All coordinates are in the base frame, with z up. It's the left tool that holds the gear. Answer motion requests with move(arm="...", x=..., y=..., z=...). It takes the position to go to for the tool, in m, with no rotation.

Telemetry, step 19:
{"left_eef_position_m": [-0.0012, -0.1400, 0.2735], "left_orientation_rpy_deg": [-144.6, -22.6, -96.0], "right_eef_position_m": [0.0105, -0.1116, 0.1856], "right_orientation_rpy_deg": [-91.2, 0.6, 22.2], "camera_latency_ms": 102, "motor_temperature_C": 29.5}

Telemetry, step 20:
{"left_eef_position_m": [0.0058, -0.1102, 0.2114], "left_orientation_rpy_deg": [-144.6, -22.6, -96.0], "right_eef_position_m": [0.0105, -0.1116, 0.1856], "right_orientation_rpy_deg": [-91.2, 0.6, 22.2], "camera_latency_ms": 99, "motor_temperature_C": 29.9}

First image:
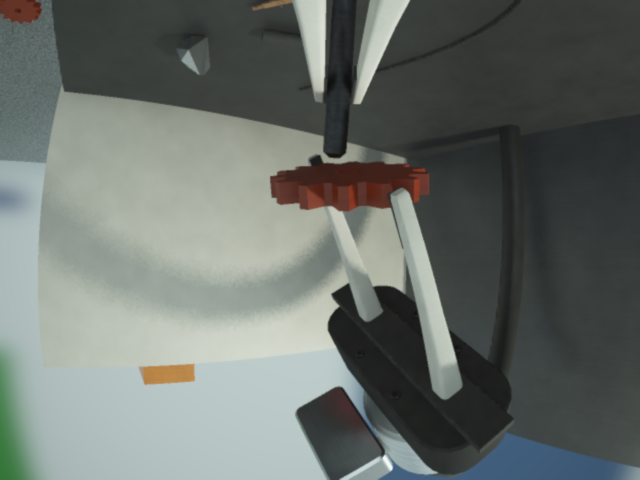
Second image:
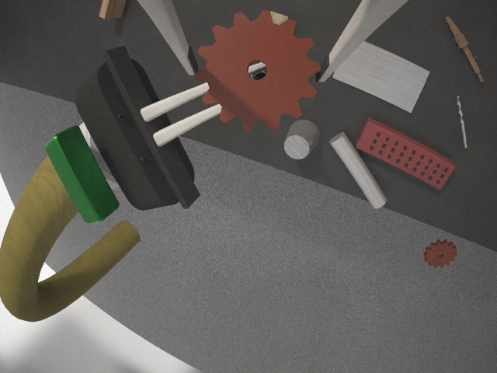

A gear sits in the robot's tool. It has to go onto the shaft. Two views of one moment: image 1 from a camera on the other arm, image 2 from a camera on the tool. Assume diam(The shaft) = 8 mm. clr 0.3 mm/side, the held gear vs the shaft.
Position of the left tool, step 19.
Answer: [-0.0012, -0.1400, 0.2735]
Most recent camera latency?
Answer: 99 ms
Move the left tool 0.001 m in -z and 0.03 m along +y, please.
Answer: move(arm="left", x=0.0058, y=-0.0802, z=0.2104)
